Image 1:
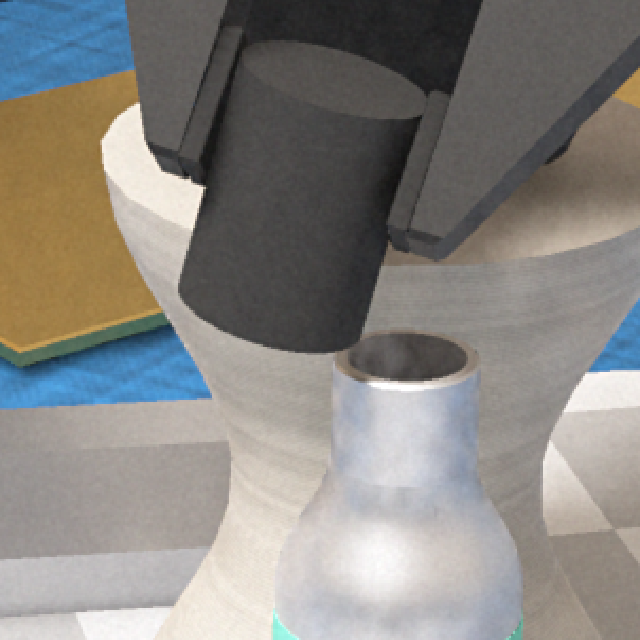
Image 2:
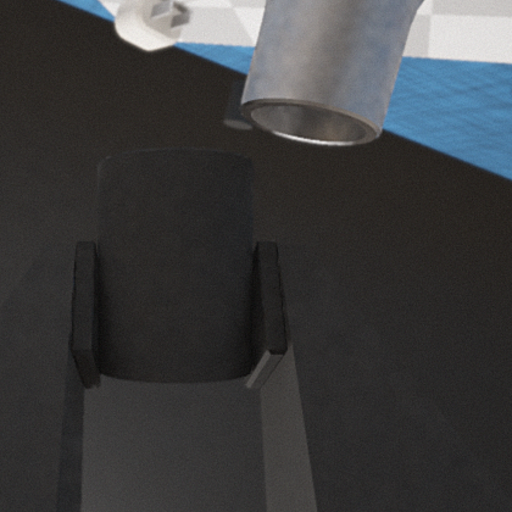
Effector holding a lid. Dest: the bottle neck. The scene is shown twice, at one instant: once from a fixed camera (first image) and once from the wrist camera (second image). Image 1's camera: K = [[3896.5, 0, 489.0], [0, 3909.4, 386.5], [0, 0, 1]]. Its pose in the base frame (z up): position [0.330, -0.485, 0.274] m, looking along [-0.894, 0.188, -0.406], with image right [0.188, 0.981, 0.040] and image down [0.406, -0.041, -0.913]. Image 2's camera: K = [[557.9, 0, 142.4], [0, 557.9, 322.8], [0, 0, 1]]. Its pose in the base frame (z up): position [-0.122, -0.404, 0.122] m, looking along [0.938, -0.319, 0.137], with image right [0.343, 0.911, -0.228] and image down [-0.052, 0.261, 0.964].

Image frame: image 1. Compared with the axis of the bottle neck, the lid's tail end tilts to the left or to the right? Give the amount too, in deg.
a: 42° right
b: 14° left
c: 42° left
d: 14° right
d
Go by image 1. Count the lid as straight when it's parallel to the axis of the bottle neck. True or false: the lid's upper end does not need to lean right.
true
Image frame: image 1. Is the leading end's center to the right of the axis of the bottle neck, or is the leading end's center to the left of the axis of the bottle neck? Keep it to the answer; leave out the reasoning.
left
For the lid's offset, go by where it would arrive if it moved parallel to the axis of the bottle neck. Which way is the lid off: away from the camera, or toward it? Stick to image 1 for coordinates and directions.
toward
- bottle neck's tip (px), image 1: (407, 356)
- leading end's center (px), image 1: (269, 312)
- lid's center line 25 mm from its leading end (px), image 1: (330, 97)
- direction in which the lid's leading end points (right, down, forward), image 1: [-0.28, 0.89, 0.37]
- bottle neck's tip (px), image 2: (307, 125)
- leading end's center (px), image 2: (174, 165)
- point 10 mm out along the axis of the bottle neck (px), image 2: (284, 210)
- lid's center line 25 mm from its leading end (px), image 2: (174, 354)
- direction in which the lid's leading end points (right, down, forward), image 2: [0.00, -1.00, -0.07]
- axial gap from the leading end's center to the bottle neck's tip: 6.8 mm
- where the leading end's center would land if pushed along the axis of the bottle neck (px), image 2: (187, 112)
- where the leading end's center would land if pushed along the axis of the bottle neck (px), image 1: (268, 370)
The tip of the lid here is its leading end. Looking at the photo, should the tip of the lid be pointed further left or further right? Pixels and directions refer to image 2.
It should be pointed further right.
